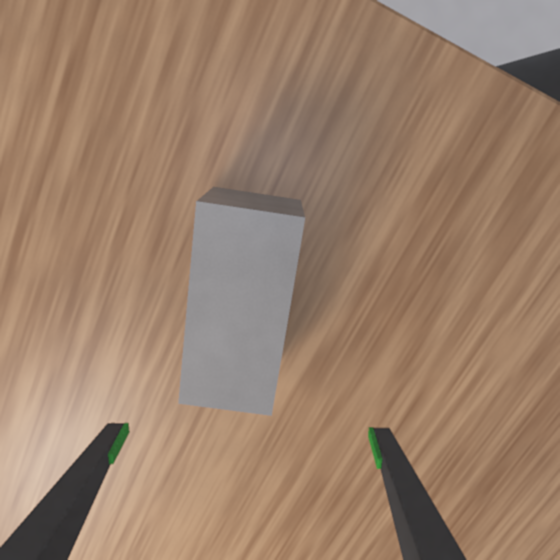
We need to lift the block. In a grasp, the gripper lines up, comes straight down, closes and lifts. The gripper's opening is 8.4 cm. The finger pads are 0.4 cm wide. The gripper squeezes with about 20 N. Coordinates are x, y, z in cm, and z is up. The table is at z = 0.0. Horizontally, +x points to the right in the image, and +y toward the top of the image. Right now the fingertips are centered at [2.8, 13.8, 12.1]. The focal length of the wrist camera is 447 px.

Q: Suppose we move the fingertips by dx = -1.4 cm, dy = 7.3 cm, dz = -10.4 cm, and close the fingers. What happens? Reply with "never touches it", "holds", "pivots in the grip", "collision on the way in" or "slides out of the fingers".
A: slides out of the fingers

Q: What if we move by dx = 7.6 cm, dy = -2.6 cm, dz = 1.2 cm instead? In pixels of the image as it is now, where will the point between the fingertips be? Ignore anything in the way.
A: [467, 514]

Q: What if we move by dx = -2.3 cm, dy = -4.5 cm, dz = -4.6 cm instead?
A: [209, 445]

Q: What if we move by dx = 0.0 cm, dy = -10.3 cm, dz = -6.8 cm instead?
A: [261, 503]

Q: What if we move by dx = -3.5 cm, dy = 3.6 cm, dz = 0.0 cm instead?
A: [140, 337]
